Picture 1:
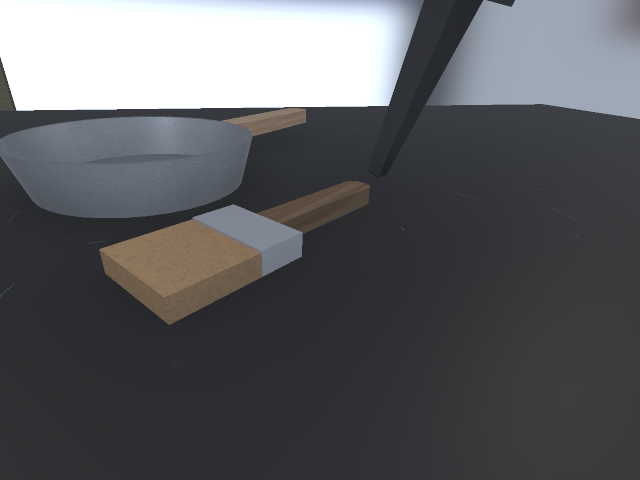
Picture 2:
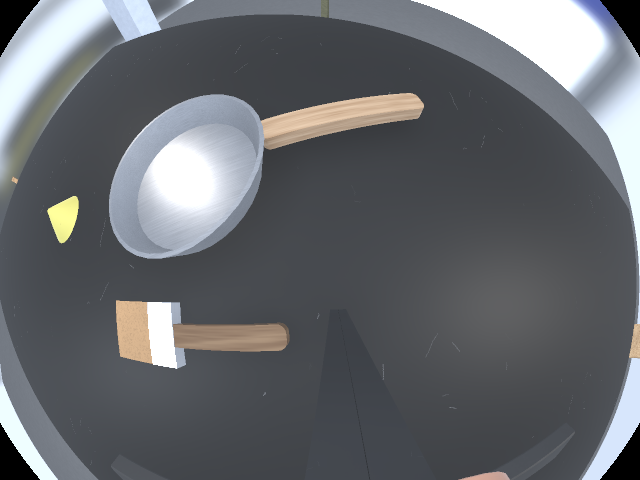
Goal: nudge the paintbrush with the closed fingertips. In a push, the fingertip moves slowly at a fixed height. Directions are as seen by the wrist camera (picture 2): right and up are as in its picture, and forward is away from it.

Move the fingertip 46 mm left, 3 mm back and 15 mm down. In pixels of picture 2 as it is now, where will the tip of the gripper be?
[269, 336]

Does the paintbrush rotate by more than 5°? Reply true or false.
false
